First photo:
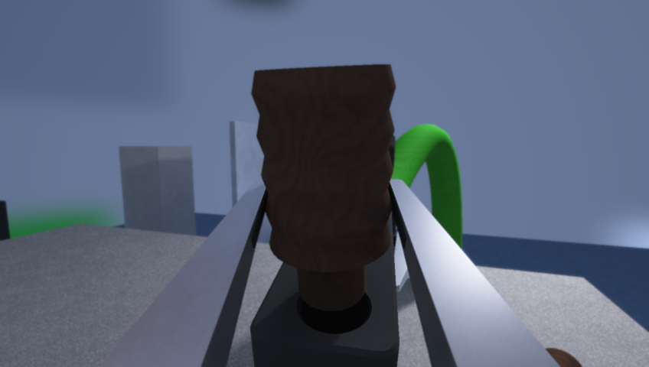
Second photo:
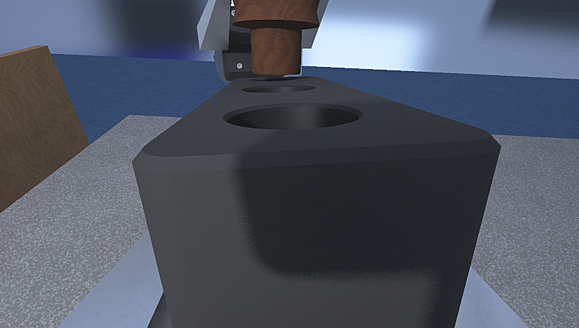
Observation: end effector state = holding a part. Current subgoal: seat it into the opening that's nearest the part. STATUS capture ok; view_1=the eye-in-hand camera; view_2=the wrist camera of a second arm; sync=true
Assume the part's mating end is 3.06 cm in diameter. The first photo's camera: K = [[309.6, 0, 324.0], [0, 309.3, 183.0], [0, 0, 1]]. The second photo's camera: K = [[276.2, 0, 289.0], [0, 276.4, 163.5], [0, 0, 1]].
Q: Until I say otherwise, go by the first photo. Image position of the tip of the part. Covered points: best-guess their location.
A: (332, 288)
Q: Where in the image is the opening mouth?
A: (334, 304)
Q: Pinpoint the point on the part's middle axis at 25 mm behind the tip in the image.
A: (330, 240)
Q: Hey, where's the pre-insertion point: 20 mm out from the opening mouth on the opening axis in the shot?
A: (334, 265)
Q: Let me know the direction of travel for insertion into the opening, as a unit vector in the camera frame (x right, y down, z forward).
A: [0.00, 0.94, 0.34]
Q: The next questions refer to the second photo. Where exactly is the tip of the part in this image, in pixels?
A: (276, 73)
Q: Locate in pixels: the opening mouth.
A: (273, 79)
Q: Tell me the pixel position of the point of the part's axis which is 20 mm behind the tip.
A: (276, 39)
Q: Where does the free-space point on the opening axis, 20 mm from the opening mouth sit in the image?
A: (272, 46)
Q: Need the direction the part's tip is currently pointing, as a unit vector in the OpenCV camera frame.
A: [-0.01, 0.94, 0.35]
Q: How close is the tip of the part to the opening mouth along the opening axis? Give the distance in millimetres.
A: 3.5 mm
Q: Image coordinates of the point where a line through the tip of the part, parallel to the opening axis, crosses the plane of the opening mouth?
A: (276, 79)
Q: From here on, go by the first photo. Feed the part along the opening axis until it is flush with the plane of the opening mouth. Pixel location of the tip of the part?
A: (332, 294)
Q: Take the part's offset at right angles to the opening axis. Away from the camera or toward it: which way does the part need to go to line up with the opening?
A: toward
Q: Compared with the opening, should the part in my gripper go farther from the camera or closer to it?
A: It should go closer to the camera.
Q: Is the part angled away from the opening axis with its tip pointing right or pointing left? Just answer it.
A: right
